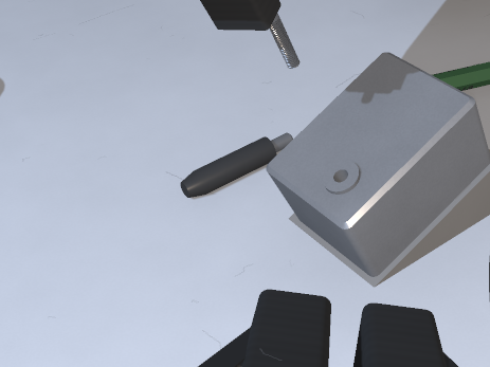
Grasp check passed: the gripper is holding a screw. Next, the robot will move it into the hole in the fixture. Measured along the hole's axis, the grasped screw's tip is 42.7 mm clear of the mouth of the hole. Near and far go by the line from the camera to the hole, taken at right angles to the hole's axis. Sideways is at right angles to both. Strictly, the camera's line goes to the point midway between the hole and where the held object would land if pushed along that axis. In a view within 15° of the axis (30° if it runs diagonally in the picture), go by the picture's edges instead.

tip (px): (293, 64)
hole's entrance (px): (340, 175)
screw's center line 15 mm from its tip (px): (274, 23)
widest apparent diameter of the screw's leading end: 14 px
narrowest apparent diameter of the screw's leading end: 9 px
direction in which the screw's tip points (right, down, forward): [0.33, 0.50, 0.80]
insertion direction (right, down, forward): [0.35, 0.44, 0.82]
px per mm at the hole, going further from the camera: 2.3
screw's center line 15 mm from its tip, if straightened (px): (273, 25)
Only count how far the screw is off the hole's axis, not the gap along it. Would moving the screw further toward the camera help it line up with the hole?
Yes
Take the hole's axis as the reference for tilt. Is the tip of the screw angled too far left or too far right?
Too far left
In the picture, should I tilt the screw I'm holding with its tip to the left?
No
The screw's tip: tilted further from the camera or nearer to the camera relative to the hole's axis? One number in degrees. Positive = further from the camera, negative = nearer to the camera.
-3
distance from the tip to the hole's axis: 8.8 mm
